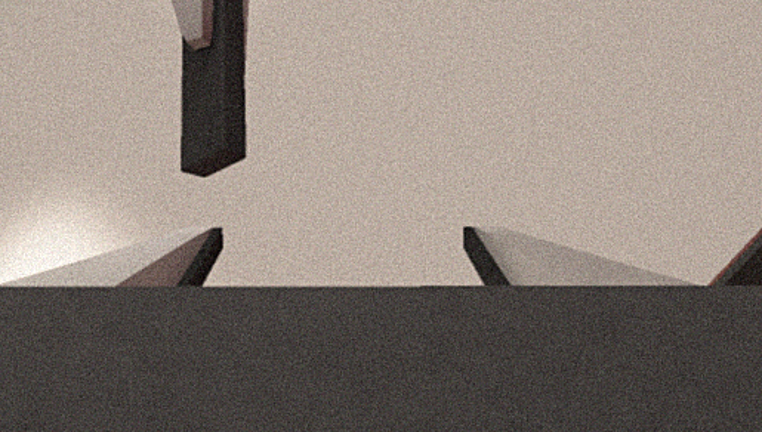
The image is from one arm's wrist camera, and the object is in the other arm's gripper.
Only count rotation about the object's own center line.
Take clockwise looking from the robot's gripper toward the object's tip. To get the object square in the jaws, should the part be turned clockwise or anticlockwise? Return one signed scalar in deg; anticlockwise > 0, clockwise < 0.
28.7
